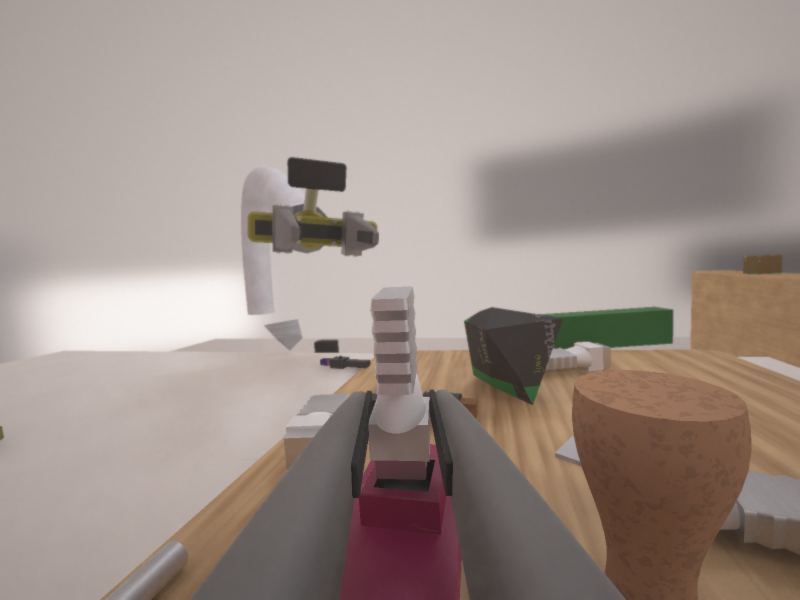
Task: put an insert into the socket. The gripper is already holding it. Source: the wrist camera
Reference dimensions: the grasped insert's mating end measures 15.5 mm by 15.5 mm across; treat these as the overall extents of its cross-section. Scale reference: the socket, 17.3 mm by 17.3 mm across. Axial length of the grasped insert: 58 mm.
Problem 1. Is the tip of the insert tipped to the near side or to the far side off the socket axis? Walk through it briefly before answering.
If it were straight, the insert would be seen about 59° from end-on
It's seen about 55° from end-on
Its top leans 59 - 55 = 4° to the near side, so its tip points to the far side
Answer: Far side
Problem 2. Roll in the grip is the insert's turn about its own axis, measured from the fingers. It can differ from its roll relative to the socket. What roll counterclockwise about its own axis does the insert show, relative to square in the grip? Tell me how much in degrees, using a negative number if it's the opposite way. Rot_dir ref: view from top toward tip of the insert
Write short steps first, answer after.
Across its tip, its midline runs from (381, 463) to (425, 464)
Square in the fingers, that would run from (381, 465) to (425, 462)
So it's rolled about 6° clockwise
Answer: -6
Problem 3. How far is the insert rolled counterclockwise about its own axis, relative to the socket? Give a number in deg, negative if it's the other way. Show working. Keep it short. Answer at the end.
Across its tip, its midline runs from (381, 463) to (425, 464)
Matched to the socket, that would run from (382, 462) to (425, 466)
So it's rolled about 6° counterclockwise
Answer: 6
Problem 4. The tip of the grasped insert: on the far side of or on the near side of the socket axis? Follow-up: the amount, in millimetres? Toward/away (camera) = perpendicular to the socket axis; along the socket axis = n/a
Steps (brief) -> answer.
Tip at (403, 464), socket at (406, 472)
Gap along the axis ≈ 2.8 mm
Pushed straight in, it lands at (404, 471)
Its miss has a component of 1.0 px to the far side
Scale that way ≈ 1.79 px/mm
Offset = 1.0 / 1.79 = 0.6 mm
Answer: 0.6 mm to the far side
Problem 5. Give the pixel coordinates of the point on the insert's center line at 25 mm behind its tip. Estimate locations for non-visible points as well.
(399, 393)
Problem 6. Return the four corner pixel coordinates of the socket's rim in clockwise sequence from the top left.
(387, 456), (435, 459), (428, 492), (373, 487)
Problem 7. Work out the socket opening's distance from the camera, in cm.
12.8 cm
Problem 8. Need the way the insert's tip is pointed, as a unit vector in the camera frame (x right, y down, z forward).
[0.05, 0.98, 0.17]
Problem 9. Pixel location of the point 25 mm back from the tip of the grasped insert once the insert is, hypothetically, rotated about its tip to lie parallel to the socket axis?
(398, 391)
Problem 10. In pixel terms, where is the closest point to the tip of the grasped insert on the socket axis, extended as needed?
(405, 464)
